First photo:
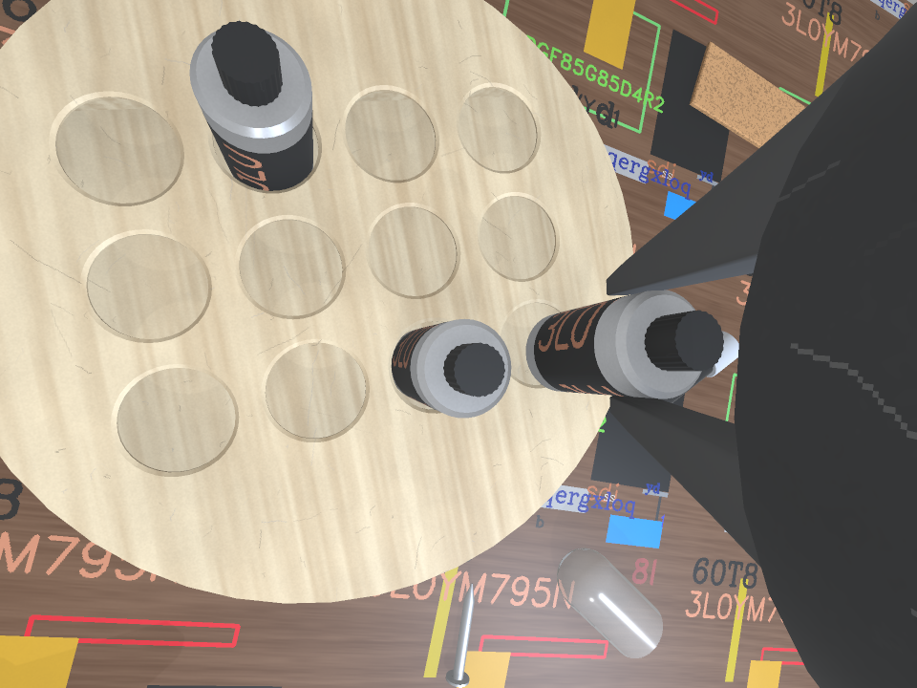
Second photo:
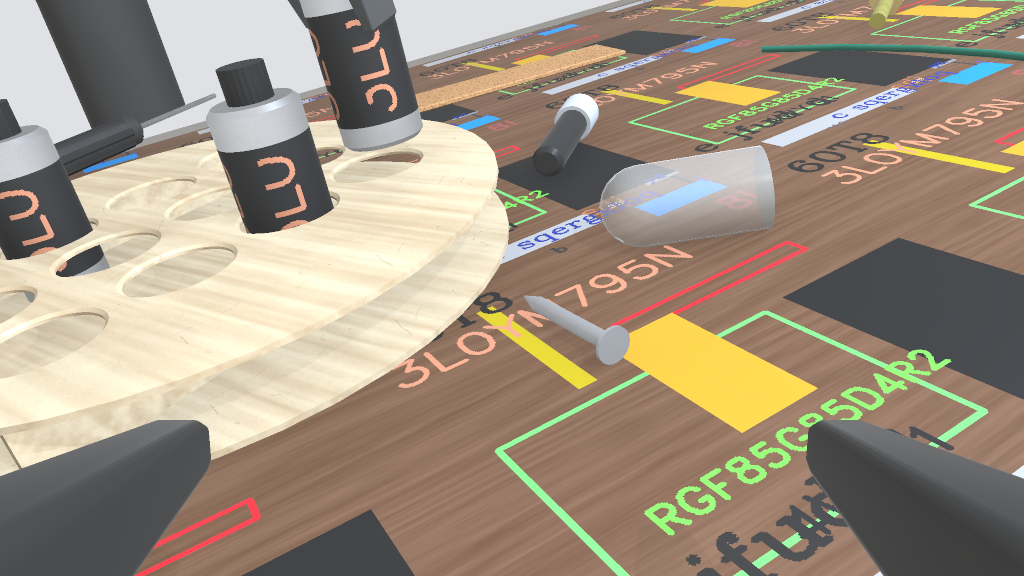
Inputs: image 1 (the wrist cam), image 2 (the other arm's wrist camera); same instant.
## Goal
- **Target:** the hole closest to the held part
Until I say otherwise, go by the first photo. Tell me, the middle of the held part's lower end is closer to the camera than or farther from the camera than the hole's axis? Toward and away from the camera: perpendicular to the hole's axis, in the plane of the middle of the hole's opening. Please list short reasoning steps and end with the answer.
The first photo: leading end at [558, 352], hole at [539, 343]
The second photo: leading end at [384, 139], hole at [376, 164]
Let g be the gap along the axis, d the offset away from the first photo's camera, and s the offset downward in the first photo
s ≈ 3.9 mm
In the first photo it looks 8.0 mm out along the axis: 0.45 g + 0.89 d - 0.02 s = 8.0
In the second photo it looks 8.7 mm out along the axis: 0.96 g + 0.14 d - 0.24 s = 8.7
Solving: g = 9.4 mm, d = 4.3 mm
So: Farther
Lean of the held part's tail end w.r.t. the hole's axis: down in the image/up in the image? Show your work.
Leading end at [558, 352]
50 mm back along its center line: [637, 345]
If it were straight, that would be at [637, 352]
The difference has a component of 6.6 px up in the image
At about 3.19 px/mm, that's 6.6 / 3.19 = 2.1 mm
Its tail end leans asin(2.1 / 50) = 2° that way, so its leading end points down in the image
So: Up
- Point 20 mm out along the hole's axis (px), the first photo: [562, 342]
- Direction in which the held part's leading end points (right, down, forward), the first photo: [-0.30, 0.06, 0.95]
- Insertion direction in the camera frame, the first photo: [-0.30, 0.02, 0.95]
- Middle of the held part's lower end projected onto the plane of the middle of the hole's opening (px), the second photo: [390, 162]
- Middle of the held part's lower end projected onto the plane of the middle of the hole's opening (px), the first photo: [548, 352]
